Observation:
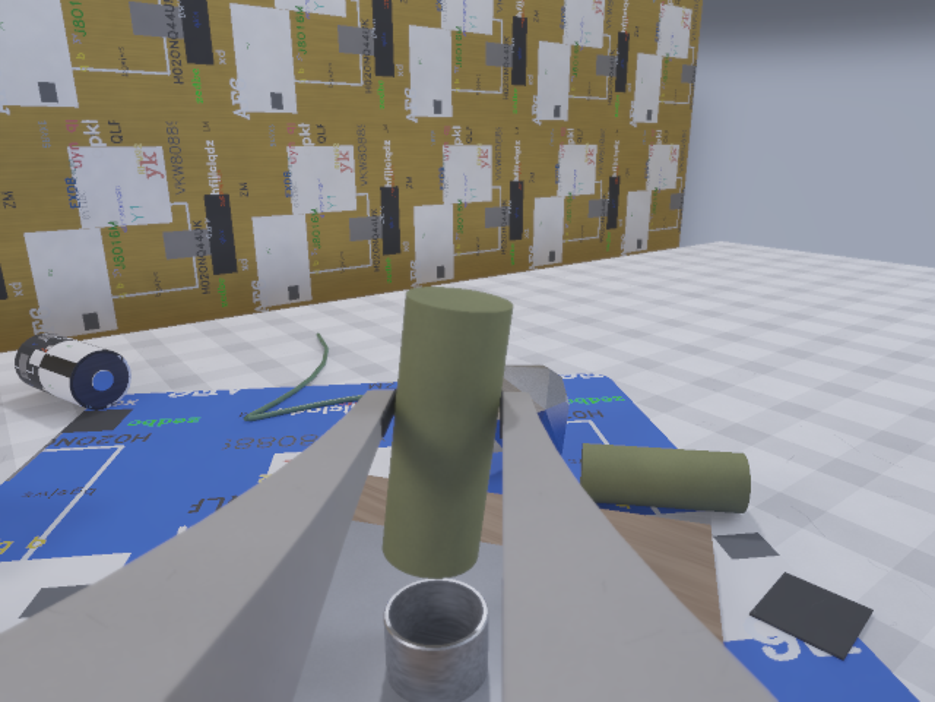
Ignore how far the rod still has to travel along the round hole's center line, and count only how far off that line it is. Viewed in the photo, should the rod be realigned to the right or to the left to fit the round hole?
Right
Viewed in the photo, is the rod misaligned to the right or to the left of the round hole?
Left
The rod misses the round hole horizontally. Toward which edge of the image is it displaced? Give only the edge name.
left
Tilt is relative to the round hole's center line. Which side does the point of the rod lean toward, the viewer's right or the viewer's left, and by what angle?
The viewer's left, 7°
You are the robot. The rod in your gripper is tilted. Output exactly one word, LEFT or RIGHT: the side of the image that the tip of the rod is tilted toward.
LEFT
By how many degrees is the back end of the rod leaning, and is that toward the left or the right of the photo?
7°, toward the right.
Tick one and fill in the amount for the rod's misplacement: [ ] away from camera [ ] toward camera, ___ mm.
Away from camera, 1.9 mm
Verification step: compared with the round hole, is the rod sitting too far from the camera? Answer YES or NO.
YES
